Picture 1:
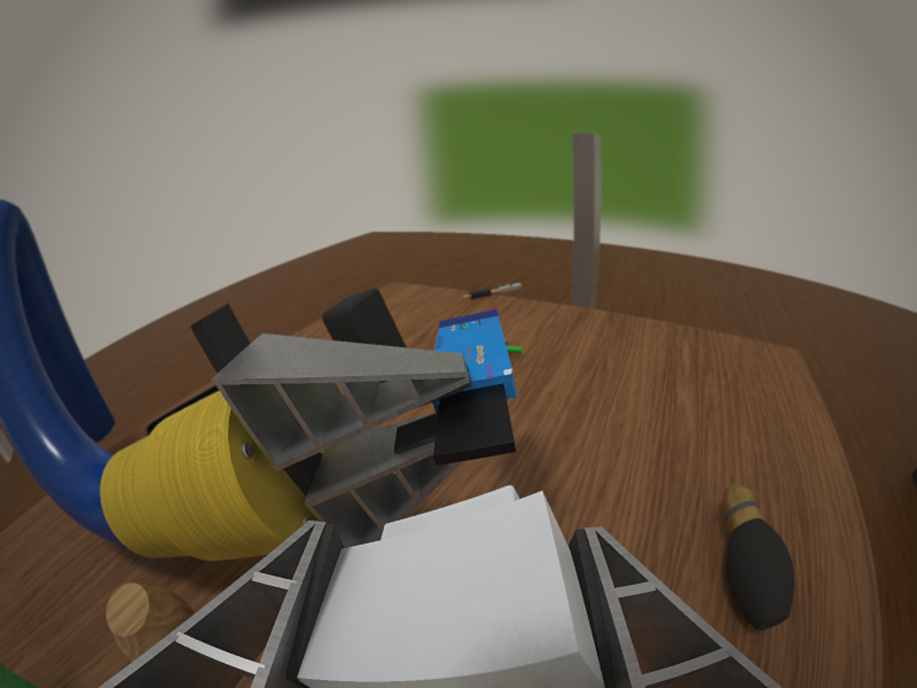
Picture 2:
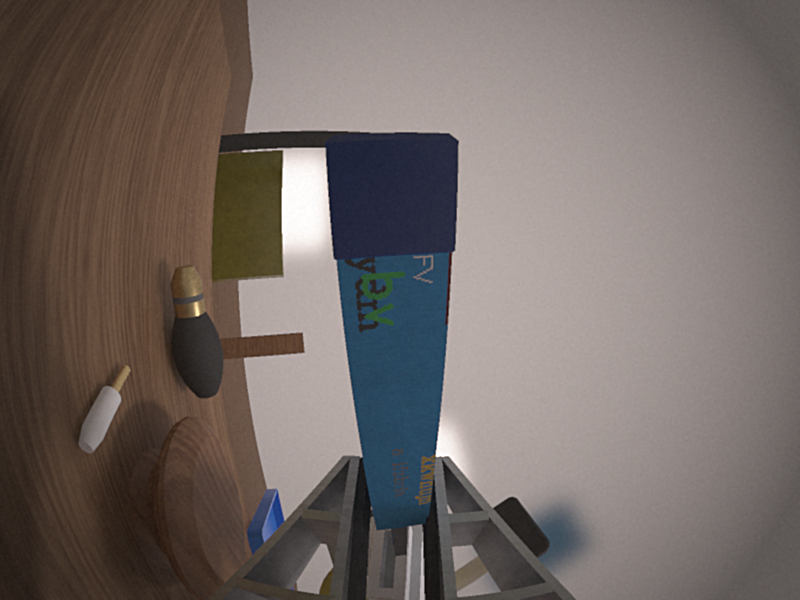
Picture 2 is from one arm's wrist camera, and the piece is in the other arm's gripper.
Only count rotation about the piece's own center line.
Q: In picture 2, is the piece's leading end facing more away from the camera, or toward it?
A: Toward

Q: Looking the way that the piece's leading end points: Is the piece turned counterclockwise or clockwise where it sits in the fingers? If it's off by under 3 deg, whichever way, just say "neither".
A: Counterclockwise

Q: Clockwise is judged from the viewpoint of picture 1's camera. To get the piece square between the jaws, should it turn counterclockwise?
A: No

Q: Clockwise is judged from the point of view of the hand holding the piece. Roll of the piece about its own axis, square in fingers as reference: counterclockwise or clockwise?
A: Counterclockwise

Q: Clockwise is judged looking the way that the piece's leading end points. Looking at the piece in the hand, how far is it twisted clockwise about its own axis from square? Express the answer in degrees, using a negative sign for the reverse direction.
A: -26
